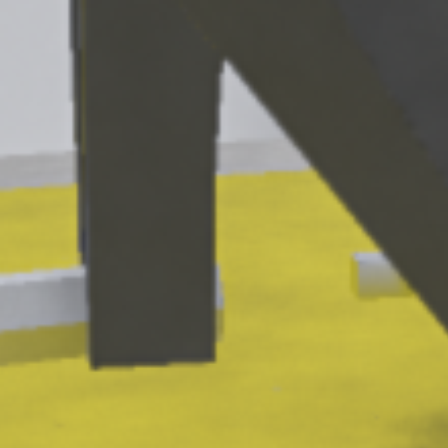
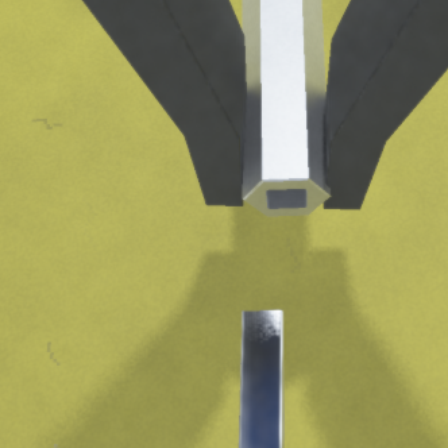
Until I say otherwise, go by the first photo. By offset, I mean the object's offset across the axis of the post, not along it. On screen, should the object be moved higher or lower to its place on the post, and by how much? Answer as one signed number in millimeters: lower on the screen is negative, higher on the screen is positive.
+1.9 mm
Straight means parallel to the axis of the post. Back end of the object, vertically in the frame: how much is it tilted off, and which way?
1.7°, down
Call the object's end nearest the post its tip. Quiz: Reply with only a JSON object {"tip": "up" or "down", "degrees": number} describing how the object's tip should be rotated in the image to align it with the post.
{"tip": "down", "degrees": 1.7}
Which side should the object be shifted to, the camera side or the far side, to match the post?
The camera side, 3.8 mm.
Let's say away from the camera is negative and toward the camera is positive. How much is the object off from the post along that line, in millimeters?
-3.8 mm
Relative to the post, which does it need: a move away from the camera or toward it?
toward
